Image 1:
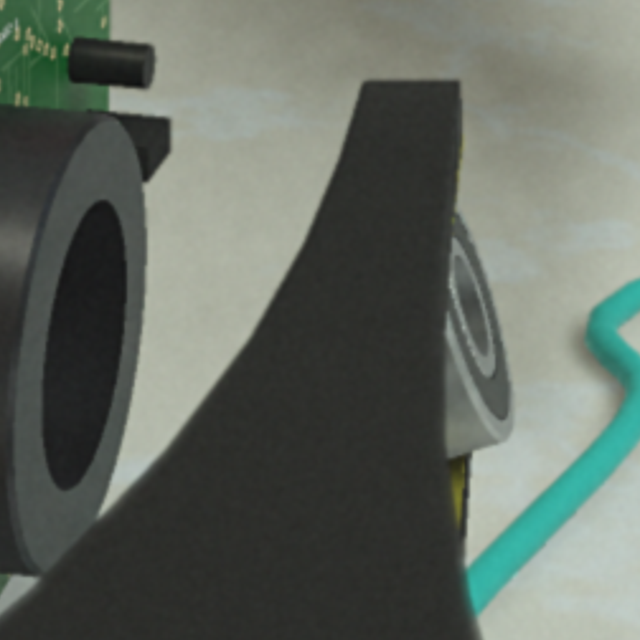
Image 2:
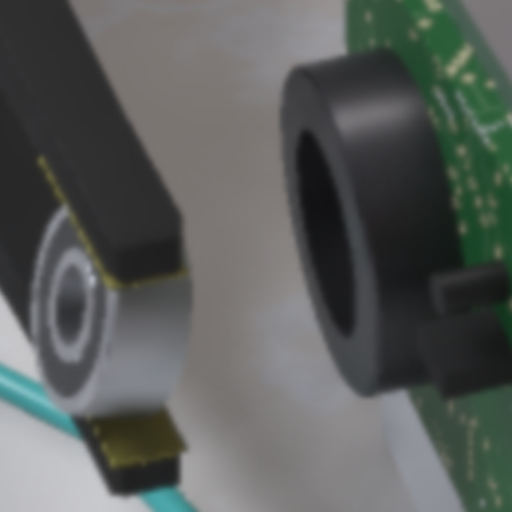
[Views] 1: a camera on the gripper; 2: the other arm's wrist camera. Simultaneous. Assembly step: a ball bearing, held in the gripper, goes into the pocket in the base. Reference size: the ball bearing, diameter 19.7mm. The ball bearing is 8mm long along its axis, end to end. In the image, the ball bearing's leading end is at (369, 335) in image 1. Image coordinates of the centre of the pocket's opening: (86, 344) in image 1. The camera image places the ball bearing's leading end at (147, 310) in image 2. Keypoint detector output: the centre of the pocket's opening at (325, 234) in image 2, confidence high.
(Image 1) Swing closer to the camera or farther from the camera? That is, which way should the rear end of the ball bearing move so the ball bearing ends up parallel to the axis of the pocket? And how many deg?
Farther, 7°

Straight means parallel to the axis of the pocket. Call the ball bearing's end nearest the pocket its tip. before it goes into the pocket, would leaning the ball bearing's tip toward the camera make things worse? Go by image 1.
no

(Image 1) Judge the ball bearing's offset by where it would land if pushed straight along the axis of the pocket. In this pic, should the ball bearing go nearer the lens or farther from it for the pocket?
Nearer

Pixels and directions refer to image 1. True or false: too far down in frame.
False

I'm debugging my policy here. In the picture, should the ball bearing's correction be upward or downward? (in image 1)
Downward
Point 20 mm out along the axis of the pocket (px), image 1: (374, 374)
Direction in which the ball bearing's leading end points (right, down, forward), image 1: [-0.95, 0.29, 0.11]
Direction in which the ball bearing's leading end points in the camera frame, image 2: [0.92, 0.02, 0.40]
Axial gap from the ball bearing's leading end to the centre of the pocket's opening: 19 mm
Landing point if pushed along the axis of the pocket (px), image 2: (342, 266)
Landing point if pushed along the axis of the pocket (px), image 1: (109, 308)
